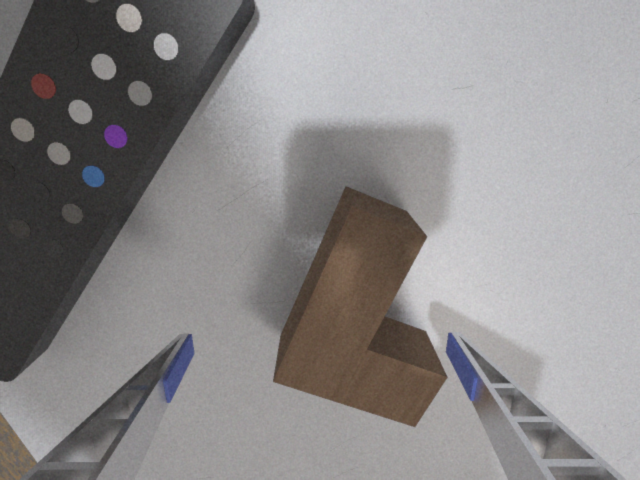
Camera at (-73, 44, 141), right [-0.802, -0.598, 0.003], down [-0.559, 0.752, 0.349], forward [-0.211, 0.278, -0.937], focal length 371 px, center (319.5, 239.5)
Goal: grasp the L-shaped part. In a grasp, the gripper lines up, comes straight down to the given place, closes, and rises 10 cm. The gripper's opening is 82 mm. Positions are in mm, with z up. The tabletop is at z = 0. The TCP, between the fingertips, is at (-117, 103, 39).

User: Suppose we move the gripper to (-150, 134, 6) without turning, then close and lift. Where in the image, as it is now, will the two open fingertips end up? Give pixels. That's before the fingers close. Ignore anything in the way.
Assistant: (246, 381) and (429, 380)

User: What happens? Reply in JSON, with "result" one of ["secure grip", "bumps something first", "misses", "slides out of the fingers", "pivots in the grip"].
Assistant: {"result": "slides out of the fingers"}
